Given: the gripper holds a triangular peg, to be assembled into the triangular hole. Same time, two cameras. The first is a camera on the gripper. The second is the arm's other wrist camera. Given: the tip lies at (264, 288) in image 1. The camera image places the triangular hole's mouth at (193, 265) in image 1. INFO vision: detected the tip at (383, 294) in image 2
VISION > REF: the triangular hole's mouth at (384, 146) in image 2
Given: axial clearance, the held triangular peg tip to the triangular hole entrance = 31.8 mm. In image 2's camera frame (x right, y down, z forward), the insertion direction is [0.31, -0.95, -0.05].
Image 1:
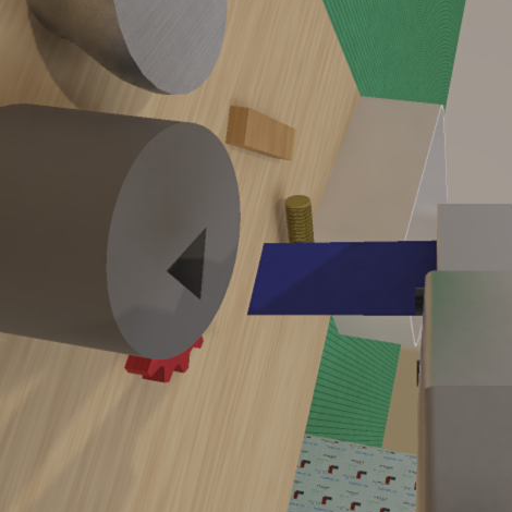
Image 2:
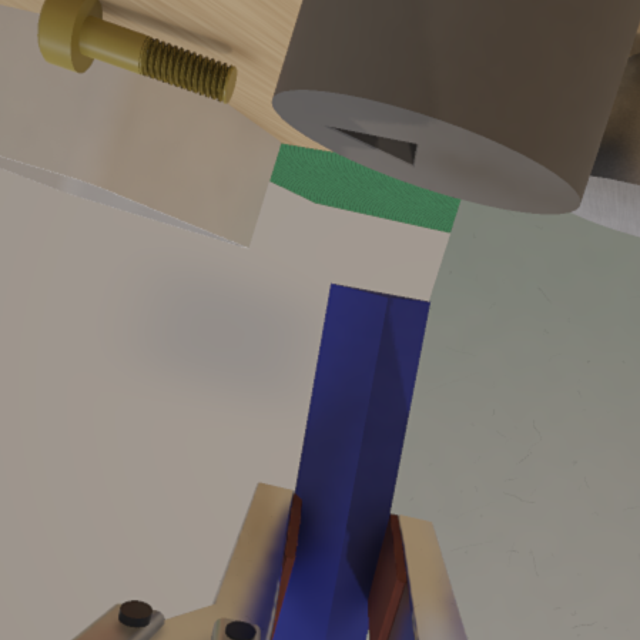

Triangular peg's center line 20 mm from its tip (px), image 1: (334, 288)
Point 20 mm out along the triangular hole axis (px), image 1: (253, 274)
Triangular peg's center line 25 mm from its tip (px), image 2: (361, 412)
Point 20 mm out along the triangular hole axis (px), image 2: (357, 232)
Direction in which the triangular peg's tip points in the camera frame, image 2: [0.19, -0.97, -0.14]
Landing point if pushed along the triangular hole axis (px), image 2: (430, 143)
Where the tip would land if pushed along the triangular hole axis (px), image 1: (157, 272)
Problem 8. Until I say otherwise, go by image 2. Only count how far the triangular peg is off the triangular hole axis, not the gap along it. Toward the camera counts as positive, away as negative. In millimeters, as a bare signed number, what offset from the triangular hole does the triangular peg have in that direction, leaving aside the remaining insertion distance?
16.7
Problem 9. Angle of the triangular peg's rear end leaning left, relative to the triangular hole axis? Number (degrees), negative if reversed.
-7
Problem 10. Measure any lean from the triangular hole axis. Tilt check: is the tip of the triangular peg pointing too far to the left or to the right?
left
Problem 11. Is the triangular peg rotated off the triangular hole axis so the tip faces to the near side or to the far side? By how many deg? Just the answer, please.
5° to the near side
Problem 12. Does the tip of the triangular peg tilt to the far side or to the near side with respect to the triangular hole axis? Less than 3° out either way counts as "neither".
Near side
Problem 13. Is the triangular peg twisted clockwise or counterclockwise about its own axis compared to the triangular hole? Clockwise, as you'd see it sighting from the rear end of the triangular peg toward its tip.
Counterclockwise
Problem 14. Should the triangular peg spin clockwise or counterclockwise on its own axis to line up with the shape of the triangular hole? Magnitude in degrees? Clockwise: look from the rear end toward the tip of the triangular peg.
25° clockwise
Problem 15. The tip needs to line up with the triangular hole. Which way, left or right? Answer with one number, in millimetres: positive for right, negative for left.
-9.1
